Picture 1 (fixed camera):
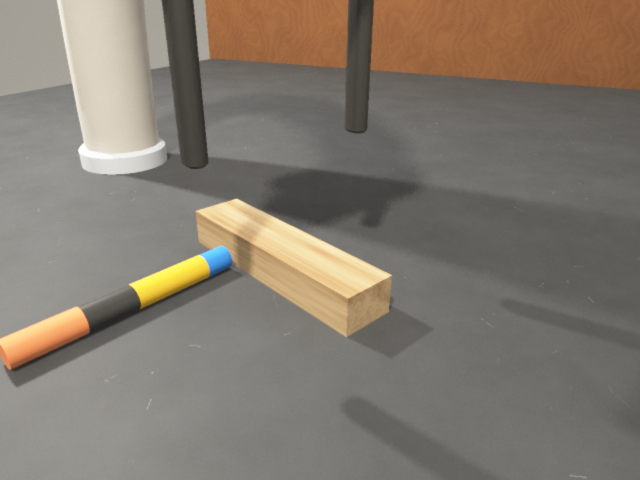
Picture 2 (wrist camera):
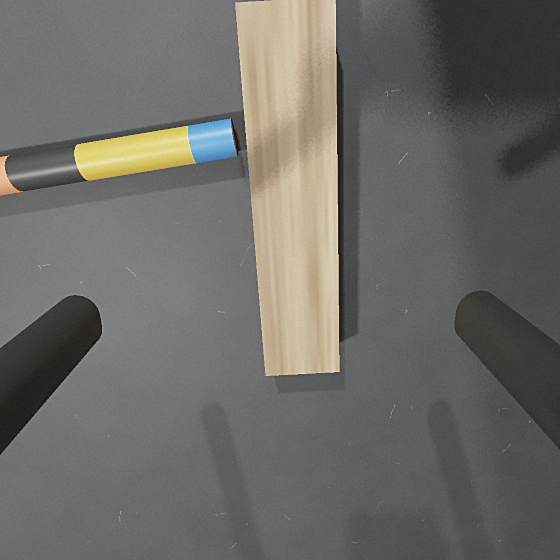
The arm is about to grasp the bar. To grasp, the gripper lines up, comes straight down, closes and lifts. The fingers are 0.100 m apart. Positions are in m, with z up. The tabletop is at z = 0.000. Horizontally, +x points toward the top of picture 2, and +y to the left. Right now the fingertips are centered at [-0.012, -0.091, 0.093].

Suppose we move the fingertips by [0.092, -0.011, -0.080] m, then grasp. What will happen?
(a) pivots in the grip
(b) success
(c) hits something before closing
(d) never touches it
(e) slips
b

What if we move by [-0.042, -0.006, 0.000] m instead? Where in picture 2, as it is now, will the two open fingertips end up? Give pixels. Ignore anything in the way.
[142, 436] and [452, 432]
